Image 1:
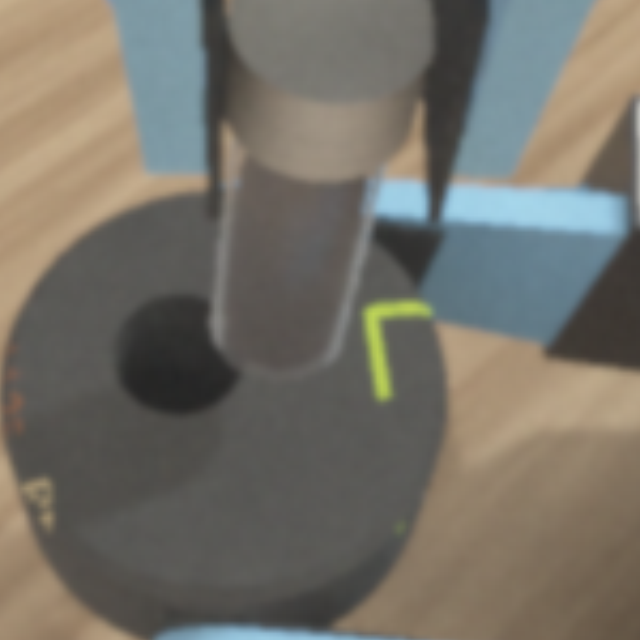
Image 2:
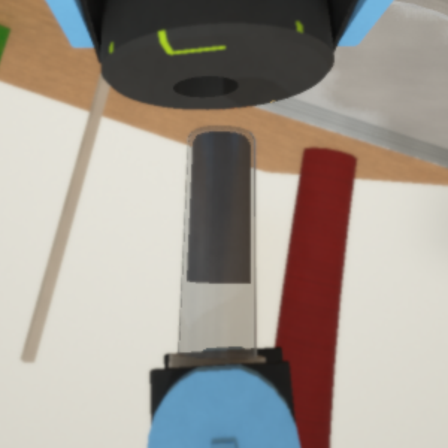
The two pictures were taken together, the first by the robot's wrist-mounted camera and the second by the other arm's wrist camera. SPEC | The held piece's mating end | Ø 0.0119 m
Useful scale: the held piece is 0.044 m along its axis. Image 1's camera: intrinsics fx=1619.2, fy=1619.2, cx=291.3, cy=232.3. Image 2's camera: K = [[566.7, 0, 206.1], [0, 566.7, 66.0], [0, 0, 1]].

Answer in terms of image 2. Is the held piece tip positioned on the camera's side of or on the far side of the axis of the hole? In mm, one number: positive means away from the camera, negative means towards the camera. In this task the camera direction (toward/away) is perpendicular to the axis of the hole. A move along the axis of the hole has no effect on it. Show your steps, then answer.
Image 2: leading end at [221, 134], hole at [206, 87]
Image 1: leading end at [277, 329], hole at [179, 353]
Let g be the gap along the axis, d the offset away from image 2's camera, and s the offset to the right in image 2
s ≈ 2.5 mm
In image 2 it looks 8.3 mm out along the axis: 0.95 g + 0.32 d = 8.3
In image 1 it looks 8.9 mm across the axis (right is positive): -0.99 d - 0.1 s = 8.9
Solving: g = 11.9 mm, d = -9.2 mm
=> -9.2
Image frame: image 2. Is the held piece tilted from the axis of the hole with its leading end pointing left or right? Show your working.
Leading end at [221, 134]
30 mm back along its center line: [217, 322]
If it were straight, that would be at [231, 321]
The difference has a component of 13.7 px left
At about 6.45 px/mm, that's 13.7 / 6.45 = 2.1 mm
Its back end leans asin(2.1 / 30) = 4° that way, so its leading end points right
=> right
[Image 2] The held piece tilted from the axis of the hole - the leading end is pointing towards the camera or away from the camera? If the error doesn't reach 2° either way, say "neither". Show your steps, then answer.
If it were straight, the held piece would be seen about 76° from end-on
It's seen about 73° from end-on
Its back end leans 76 - 73 = 3° towards the camera, so its leading end points away from the camera
=> away
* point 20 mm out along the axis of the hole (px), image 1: [175, 259]
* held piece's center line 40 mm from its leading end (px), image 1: [326, 52]
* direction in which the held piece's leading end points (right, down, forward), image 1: [-0.09, 0.53, 0.84]
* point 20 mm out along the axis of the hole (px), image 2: [210, 189]
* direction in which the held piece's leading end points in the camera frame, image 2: [0.03, -0.92, 0.40]
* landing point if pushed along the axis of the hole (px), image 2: [218, 70]
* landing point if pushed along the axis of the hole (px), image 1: [272, 381]
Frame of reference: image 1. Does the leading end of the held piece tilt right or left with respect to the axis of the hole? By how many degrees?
left, 3°
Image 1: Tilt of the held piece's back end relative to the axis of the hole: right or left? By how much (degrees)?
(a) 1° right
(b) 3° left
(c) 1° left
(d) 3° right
d
